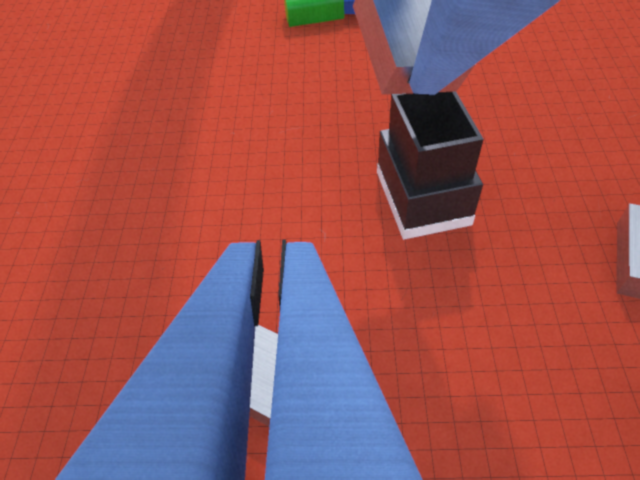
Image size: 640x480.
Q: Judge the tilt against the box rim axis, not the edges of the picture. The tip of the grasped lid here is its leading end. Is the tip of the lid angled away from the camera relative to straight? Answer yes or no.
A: yes
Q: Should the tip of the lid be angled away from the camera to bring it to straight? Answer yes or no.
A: no
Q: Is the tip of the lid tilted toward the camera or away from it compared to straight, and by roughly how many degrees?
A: Away from the camera, 9.2°
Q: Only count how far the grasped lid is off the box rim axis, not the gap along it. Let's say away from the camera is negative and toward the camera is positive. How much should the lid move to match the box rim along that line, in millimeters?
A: -5.6 mm
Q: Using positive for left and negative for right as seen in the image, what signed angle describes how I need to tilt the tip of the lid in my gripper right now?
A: -18.3°
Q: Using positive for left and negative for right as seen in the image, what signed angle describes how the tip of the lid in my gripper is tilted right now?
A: 18.3°
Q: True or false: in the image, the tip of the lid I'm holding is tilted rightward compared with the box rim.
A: False
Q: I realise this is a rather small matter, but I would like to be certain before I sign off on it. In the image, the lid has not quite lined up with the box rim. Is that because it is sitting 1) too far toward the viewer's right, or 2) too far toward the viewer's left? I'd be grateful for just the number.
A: 2
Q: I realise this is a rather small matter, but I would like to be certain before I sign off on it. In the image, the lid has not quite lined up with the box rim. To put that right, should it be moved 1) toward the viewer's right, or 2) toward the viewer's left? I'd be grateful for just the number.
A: 1
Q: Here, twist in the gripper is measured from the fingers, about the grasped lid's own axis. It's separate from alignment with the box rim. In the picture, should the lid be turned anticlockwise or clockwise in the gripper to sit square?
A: clockwise
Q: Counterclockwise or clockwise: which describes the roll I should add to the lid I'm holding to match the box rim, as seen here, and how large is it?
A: Clockwise, 2.5°.
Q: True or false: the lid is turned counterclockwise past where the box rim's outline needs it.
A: True
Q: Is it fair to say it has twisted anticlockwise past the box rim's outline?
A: Yes
